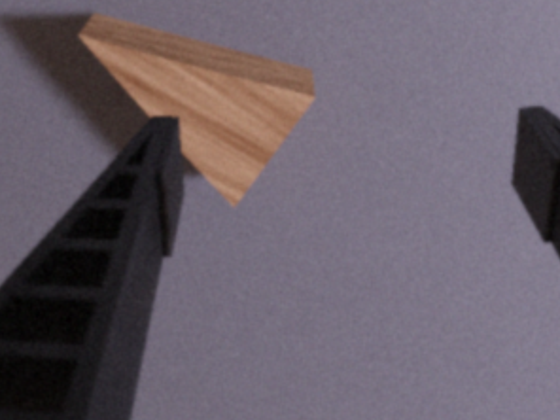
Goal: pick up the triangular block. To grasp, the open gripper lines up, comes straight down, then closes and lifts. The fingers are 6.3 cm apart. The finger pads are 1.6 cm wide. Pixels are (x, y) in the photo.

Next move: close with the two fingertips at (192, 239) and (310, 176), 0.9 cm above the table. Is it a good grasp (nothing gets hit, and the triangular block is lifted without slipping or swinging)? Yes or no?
No
